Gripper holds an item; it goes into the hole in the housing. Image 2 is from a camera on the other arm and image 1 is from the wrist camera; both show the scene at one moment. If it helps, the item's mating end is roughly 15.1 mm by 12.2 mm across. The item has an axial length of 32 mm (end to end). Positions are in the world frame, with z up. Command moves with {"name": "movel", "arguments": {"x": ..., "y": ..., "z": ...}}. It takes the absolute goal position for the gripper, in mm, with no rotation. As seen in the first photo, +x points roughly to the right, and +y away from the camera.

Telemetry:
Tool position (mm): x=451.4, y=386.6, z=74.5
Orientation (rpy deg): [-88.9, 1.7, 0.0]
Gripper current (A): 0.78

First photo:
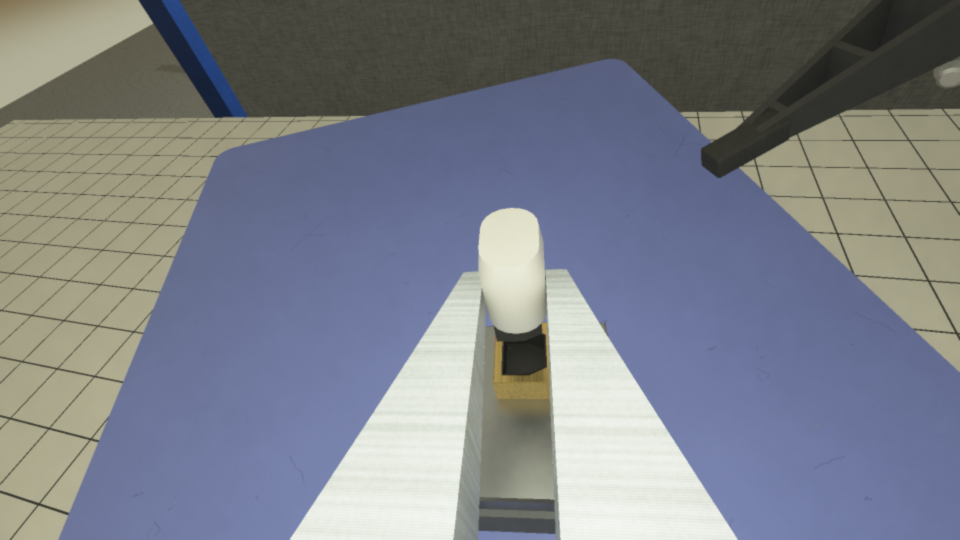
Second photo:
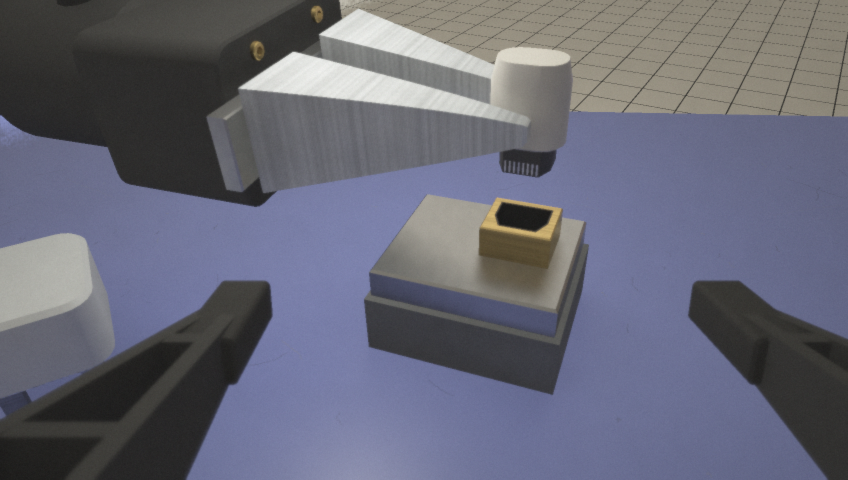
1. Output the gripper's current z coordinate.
74.5 mm
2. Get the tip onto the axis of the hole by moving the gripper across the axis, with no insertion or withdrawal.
{"name": "movel", "arguments": {"x": 451.4, "y": 386.7, "z": 74.5}}
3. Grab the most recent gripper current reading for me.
0.78 A
